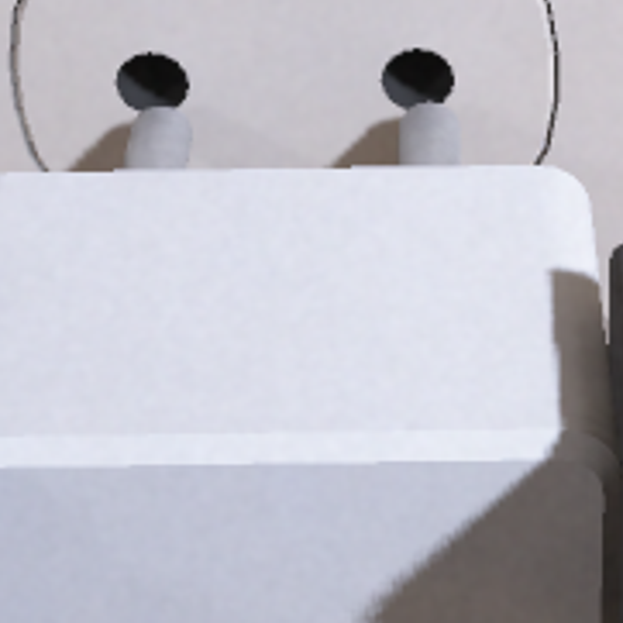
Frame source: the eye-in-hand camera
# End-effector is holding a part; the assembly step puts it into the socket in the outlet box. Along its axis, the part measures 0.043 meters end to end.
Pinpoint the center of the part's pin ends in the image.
[296, 126]
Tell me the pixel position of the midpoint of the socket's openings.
[285, 81]
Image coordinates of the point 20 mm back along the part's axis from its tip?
[277, 305]
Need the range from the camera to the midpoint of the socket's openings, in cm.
15.0 cm
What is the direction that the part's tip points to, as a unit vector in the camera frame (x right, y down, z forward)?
[0.00, -0.42, 0.91]
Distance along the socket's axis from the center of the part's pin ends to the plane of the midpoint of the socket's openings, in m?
0.0018 m
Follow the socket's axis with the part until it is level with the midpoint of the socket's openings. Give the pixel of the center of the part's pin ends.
[297, 112]
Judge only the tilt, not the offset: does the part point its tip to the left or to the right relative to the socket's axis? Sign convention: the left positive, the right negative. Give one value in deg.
0.0
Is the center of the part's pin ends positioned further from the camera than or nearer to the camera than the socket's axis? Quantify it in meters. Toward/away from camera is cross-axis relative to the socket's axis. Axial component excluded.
0.0025 m further
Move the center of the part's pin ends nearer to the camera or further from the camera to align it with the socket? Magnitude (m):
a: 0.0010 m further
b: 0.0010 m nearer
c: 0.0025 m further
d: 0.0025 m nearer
d
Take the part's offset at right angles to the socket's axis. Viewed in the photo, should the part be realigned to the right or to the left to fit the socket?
Left
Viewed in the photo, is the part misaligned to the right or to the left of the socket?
Right
